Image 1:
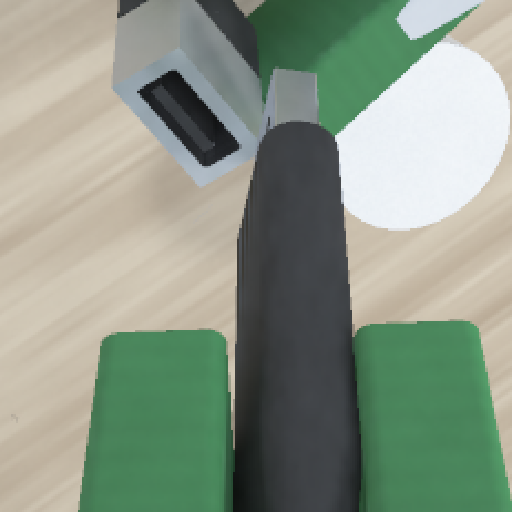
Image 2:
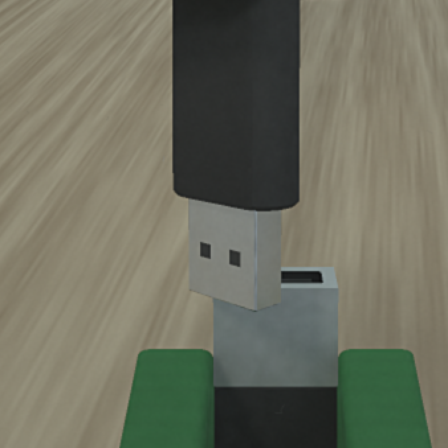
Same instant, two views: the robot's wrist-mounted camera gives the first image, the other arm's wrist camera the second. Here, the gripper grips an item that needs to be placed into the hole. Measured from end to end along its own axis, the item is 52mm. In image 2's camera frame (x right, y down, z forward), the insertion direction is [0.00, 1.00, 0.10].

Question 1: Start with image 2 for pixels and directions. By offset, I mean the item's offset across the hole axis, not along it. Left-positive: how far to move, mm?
-5 mm

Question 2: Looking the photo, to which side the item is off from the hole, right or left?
Left

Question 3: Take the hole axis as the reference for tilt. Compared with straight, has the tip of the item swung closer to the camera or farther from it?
closer

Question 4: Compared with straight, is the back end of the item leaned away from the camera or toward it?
Away from the camera

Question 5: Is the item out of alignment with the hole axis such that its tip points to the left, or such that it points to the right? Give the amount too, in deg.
0°

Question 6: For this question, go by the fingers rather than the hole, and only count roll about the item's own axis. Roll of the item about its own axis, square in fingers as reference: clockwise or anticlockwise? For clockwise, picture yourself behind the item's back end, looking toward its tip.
Clockwise

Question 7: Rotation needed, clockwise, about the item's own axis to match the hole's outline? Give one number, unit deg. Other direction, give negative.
-44

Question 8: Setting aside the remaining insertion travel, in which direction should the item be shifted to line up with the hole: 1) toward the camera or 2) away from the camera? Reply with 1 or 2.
2

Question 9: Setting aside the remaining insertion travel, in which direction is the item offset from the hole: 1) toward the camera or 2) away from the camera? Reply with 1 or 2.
1
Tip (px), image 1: [284, 115]
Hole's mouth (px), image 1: [190, 119]
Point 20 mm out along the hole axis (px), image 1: [190, 253]
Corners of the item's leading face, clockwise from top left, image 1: [273, 66], [317, 72], [294, 163], [252, 157]
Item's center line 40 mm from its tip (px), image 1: [293, 439]
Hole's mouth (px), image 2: [275, 277]
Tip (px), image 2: [233, 297]
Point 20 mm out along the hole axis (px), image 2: [275, 127]
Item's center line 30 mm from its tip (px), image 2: [233, 50]
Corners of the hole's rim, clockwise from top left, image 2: [230, 271], [321, 271], [323, 283], [227, 283]
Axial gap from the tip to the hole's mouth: 0 mm
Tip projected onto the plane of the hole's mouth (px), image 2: [233, 300]
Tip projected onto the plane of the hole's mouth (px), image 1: [284, 113]
